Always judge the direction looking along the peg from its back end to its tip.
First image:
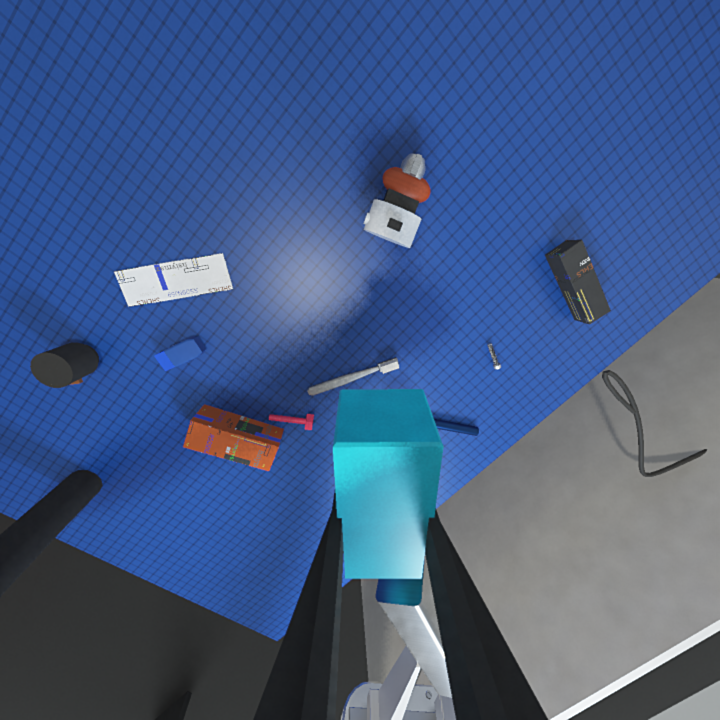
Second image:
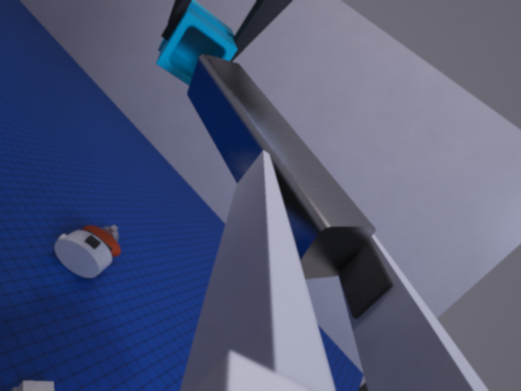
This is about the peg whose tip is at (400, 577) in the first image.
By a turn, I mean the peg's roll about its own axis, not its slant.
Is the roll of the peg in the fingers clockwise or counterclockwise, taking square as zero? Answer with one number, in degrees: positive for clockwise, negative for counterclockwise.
-15
